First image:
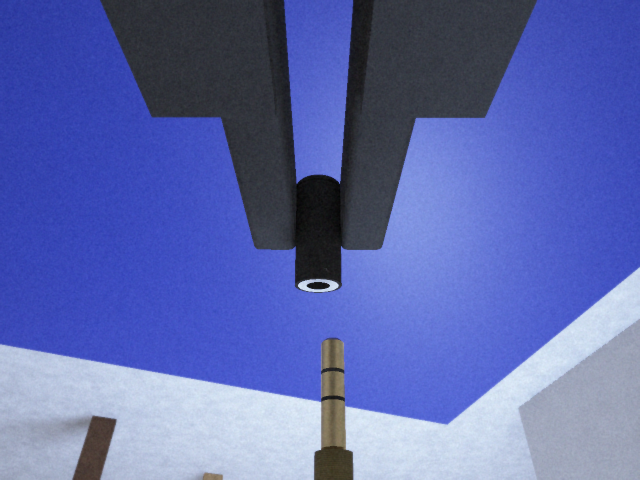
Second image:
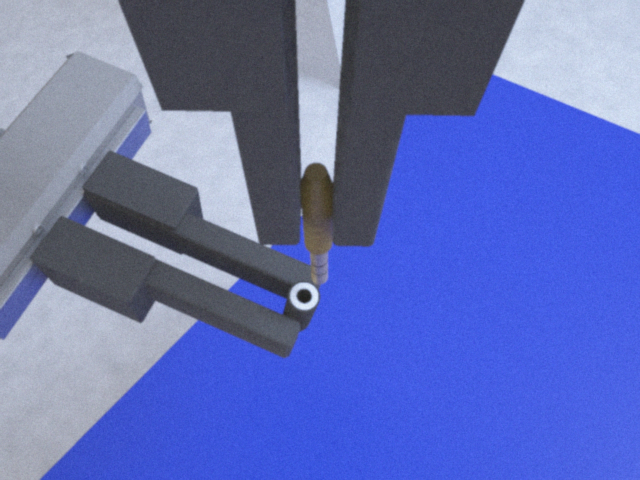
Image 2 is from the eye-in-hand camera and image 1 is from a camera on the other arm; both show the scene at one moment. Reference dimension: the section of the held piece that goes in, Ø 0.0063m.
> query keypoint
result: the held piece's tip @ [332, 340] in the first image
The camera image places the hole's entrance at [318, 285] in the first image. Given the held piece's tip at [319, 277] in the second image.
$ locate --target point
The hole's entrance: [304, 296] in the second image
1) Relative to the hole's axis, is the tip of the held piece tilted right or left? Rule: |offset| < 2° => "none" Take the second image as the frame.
Right

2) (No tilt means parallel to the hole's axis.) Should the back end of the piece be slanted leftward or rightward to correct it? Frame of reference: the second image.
It should be slanted rightward.

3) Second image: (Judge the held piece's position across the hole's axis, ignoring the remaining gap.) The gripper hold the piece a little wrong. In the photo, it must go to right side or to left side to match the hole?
Left side

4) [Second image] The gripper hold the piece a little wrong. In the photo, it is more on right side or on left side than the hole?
Right side

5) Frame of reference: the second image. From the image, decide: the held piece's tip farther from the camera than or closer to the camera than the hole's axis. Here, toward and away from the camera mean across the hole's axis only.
Farther

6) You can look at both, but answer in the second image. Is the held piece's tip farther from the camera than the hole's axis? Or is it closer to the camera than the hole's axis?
Farther

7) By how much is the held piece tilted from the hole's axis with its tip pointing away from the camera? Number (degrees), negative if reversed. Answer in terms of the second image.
-0.3

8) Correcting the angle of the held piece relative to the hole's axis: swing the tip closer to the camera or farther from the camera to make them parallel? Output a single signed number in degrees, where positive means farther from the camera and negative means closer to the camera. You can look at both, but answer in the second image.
0.3
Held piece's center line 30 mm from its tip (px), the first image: [333, 452]
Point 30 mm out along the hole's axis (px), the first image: [318, 393]
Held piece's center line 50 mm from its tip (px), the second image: [317, 212]
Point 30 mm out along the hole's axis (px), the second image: [313, 269]
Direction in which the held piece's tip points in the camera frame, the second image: [0.01, 0.47, 0.88]
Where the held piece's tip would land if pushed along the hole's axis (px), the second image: [314, 290]
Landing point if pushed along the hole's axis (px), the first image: [332, 288]
